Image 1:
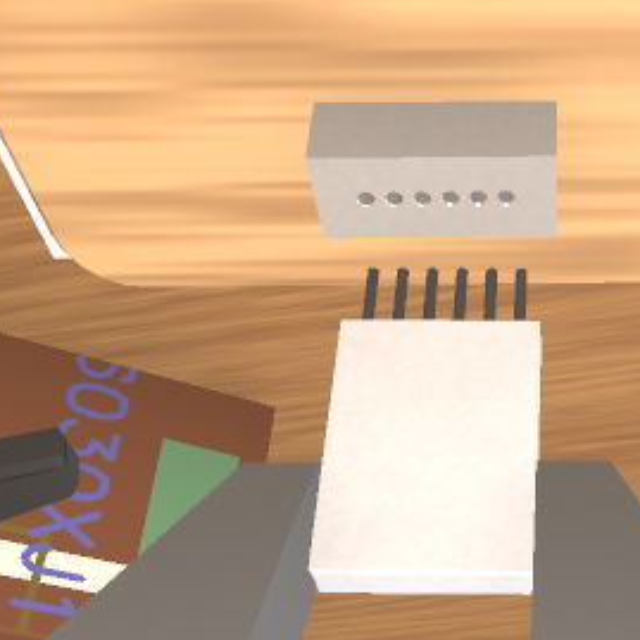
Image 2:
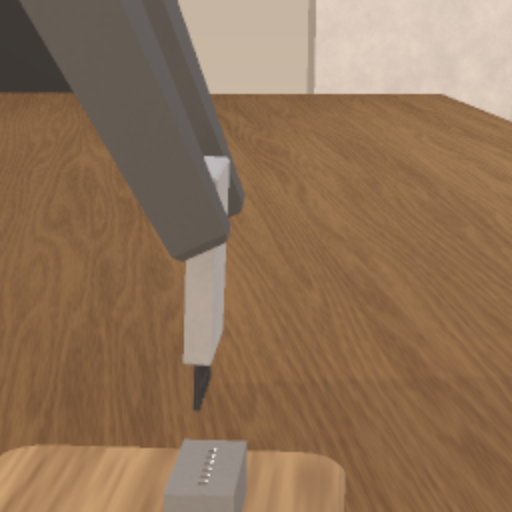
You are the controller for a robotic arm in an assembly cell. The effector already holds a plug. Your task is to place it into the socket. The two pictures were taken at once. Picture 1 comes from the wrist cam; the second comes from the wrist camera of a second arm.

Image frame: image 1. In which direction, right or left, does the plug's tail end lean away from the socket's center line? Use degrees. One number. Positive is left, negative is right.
0.7

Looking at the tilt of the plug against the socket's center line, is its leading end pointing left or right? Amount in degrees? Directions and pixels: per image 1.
Right, 0.7°

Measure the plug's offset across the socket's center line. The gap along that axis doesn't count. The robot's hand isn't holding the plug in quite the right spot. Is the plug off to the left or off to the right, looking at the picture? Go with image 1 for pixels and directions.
It's off to the right.

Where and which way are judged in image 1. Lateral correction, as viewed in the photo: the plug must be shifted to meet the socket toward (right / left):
Left

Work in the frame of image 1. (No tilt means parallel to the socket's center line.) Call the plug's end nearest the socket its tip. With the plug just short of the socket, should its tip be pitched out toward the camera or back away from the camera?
Back away from the camera

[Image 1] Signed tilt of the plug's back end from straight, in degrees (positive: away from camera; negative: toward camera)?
+3.2°

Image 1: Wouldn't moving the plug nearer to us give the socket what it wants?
No

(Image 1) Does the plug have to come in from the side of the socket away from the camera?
No
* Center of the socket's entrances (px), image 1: (436, 199)
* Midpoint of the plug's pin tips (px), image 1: (447, 271)
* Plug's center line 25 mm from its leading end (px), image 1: (427, 525)
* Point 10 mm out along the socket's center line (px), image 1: (430, 279)
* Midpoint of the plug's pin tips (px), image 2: (202, 394)
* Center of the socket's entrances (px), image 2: (207, 466)
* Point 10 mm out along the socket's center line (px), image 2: (206, 396)
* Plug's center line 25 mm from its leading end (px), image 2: (208, 206)
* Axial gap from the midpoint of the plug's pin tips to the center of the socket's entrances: 0.010 m
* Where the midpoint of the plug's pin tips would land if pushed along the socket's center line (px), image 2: (203, 462)
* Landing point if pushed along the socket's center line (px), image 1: (452, 192)

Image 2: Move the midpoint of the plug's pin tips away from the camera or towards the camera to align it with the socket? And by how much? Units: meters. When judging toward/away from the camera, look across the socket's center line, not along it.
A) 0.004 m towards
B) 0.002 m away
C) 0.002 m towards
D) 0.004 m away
C

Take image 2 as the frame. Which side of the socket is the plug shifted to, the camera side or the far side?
The far side, 2 mm.
